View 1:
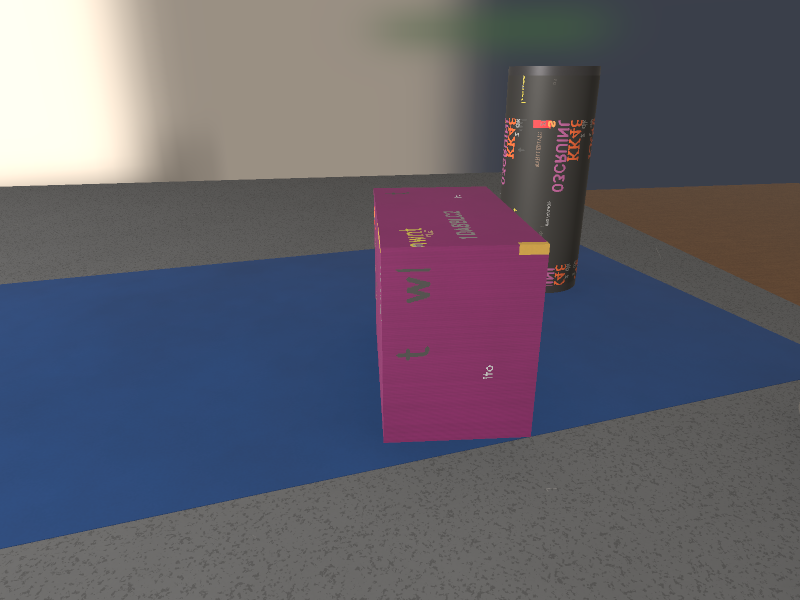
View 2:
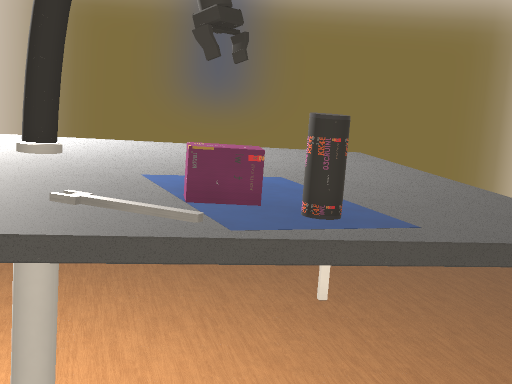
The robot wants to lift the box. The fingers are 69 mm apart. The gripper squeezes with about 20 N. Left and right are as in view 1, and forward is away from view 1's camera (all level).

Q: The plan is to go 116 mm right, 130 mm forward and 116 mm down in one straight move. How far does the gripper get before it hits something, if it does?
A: About 187 mm
